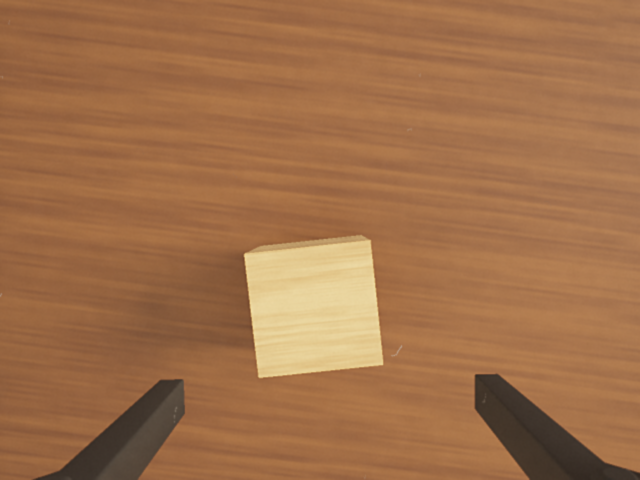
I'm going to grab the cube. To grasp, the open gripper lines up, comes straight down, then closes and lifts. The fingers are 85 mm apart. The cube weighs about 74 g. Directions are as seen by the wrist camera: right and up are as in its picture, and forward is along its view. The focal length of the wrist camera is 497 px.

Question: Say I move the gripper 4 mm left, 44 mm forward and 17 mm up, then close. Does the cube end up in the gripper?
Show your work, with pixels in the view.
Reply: Open fingertips: (205, 314) and (428, 310)
Their height above the table: 57 mm
Way in: clear.
Between the pads: nothing. They close 7 mm short of it.
Answer: No.

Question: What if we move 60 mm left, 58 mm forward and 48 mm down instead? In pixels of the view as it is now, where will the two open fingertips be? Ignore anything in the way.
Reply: (76, 469) and (283, 465)

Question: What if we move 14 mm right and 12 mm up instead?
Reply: (233, 356) and (523, 351)
